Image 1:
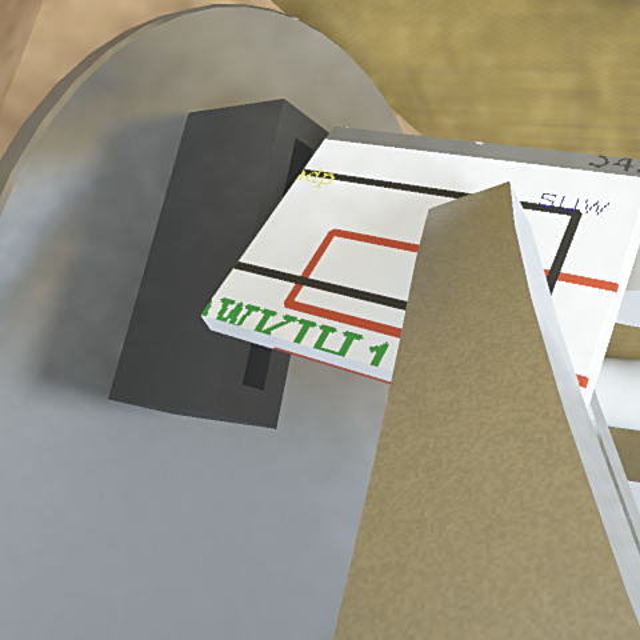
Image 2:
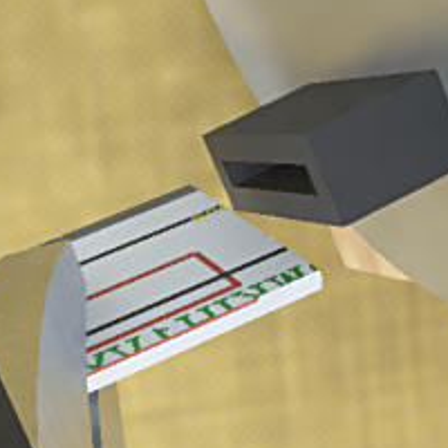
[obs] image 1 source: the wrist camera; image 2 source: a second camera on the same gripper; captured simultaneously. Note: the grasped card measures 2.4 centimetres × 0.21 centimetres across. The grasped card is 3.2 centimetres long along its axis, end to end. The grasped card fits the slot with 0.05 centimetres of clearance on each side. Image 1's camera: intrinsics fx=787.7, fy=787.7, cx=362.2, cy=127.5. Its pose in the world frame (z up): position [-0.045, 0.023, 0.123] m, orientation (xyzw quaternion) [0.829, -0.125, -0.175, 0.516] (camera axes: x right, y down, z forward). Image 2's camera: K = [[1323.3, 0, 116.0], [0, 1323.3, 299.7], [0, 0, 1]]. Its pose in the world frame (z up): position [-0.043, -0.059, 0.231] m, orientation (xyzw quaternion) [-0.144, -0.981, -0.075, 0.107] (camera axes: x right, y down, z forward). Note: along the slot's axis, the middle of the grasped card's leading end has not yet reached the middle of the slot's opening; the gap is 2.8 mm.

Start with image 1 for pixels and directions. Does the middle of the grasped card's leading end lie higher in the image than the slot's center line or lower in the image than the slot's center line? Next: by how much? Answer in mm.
Higher, 4 mm
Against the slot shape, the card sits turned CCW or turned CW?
CW
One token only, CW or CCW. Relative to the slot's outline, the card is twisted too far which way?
CW
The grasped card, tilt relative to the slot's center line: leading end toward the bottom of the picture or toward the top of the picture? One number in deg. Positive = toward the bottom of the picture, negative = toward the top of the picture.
-11
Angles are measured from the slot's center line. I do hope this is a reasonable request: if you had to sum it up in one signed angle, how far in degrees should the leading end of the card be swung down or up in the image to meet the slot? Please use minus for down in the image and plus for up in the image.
-11°
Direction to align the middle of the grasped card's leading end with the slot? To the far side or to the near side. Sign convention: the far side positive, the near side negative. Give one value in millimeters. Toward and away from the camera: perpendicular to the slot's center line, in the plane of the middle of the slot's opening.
4
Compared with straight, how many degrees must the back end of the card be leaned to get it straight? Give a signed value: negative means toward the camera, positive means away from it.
-2°
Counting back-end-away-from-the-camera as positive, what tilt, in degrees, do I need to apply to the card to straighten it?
-2 degrees
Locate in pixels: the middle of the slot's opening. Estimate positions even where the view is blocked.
[280, 257]
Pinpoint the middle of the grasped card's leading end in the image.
[276, 218]
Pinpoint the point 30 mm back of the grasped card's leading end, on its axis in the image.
[595, 280]
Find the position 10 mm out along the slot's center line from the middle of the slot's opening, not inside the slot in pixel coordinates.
[364, 257]
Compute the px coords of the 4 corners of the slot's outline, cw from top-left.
[295, 137], [312, 149], [263, 390], [242, 384]
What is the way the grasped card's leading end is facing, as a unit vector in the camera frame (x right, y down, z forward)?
[-0.85, -0.09, 0.53]
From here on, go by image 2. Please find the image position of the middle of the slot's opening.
[265, 176]
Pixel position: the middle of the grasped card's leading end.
[253, 232]
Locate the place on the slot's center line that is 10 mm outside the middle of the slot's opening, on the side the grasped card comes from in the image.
[178, 219]
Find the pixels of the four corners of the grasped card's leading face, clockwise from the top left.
[191, 183], [321, 269], [323, 287], [193, 200]
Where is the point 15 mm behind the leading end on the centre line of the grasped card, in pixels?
[126, 285]
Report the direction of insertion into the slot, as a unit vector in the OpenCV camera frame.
[0.88, -0.44, 0.16]
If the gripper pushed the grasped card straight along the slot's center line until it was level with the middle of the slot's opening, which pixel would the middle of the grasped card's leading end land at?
[276, 220]
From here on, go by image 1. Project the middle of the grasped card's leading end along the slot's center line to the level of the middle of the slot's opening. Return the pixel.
[253, 219]
